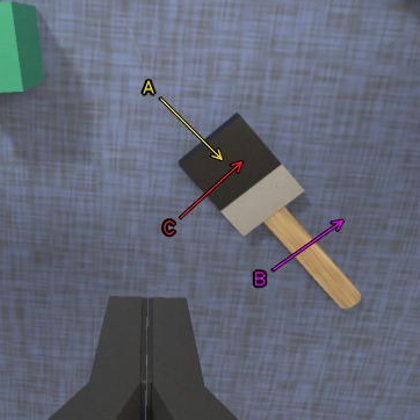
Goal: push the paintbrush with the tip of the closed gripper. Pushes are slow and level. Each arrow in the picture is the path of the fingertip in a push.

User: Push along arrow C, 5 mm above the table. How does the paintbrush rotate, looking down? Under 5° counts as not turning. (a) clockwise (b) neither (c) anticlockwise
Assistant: a
